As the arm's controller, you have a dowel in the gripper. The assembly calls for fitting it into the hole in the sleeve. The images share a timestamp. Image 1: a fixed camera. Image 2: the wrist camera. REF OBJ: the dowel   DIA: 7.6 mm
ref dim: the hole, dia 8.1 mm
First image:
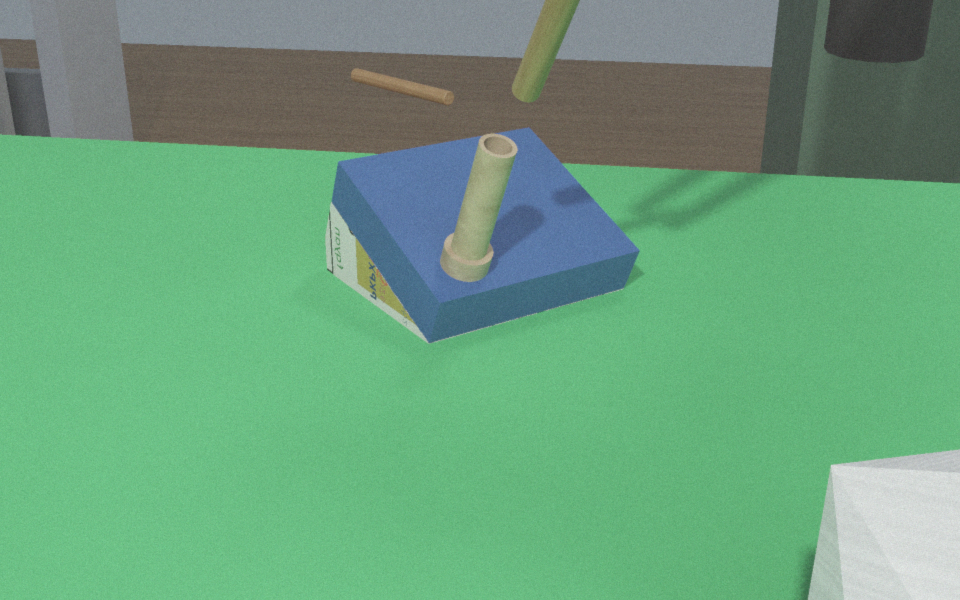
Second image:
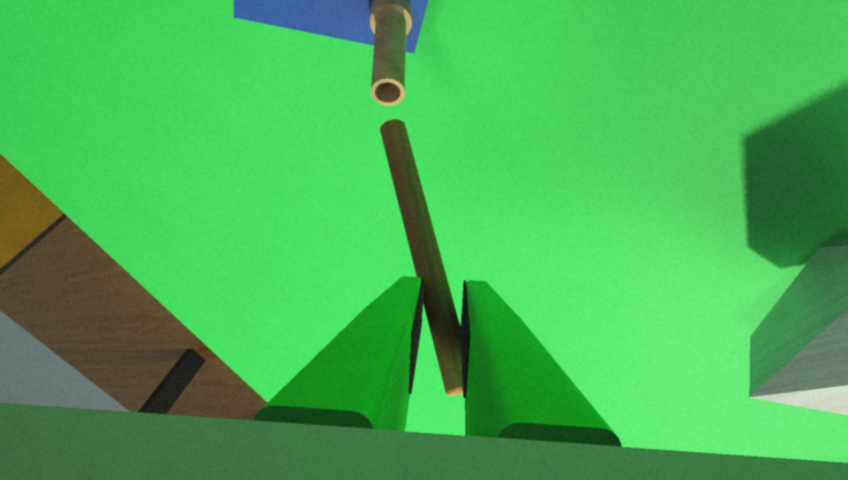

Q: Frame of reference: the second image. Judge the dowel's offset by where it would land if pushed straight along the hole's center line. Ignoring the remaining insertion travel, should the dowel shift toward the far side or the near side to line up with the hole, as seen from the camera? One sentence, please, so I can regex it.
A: It should shift toward the far side.

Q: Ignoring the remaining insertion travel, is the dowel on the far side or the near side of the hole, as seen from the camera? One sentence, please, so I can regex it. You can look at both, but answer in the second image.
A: It is on the near side.

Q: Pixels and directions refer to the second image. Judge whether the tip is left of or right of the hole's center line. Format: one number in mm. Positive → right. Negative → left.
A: 1.7

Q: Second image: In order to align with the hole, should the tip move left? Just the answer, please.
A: Yes

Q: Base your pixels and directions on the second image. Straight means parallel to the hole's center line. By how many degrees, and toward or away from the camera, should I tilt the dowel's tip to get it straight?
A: 11.5 degrees, away from the camera.

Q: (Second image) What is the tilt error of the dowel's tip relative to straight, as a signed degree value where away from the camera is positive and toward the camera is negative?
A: -11.5°

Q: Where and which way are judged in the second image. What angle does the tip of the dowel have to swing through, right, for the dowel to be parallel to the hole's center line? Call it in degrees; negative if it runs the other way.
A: 13.9

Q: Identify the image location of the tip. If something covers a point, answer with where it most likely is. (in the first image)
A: (525, 91)

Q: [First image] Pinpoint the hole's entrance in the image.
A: (498, 145)

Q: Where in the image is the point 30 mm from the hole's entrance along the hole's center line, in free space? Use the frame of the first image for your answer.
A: (525, 50)

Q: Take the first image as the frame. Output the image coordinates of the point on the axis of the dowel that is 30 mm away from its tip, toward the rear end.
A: (557, 13)

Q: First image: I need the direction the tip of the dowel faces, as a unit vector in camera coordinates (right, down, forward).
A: [-0.22, 0.46, 0.86]

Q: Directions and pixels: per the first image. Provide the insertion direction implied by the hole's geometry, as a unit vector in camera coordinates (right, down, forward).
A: [-0.22, 0.71, 0.67]

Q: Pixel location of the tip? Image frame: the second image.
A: (392, 126)

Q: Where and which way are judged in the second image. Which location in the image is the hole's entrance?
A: (387, 92)

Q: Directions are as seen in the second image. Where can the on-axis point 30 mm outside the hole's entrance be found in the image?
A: (384, 161)

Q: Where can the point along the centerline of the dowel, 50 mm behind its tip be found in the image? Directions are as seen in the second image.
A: (433, 283)

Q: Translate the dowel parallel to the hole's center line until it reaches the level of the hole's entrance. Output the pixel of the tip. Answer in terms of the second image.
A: (393, 86)

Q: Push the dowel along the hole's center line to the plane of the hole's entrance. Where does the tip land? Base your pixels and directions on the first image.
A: (509, 146)

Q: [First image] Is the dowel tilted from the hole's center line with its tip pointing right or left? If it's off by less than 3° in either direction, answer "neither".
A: Left
